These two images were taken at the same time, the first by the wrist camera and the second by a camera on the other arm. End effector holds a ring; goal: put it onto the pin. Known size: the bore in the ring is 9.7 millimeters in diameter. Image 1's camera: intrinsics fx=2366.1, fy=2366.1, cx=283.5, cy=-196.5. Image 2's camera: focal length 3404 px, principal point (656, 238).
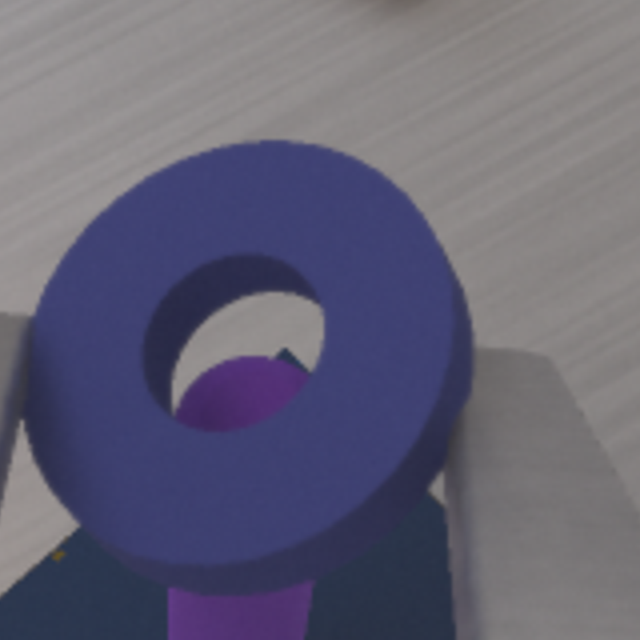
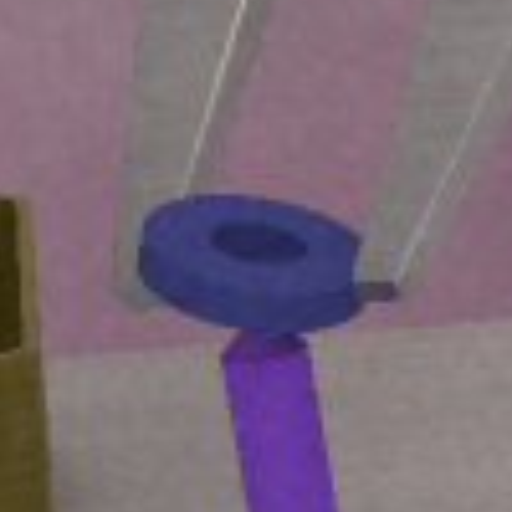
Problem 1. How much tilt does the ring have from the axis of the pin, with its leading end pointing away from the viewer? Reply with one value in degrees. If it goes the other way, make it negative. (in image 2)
12

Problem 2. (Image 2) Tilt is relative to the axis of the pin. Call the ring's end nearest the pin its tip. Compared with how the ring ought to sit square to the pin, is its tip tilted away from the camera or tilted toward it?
Away from the camera

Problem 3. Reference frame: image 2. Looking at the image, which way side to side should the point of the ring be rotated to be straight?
Right

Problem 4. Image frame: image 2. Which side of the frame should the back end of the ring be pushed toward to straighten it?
Left

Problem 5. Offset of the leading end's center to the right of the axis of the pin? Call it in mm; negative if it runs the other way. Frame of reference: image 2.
0
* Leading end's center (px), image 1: (259, 378)
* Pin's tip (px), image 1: (255, 421)
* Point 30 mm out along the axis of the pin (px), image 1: (281, 150)
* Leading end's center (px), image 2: (251, 282)
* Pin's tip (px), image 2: (261, 334)
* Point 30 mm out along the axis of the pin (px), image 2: (209, 42)
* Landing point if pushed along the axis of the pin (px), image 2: (260, 335)
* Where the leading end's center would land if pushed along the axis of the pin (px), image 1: (256, 419)
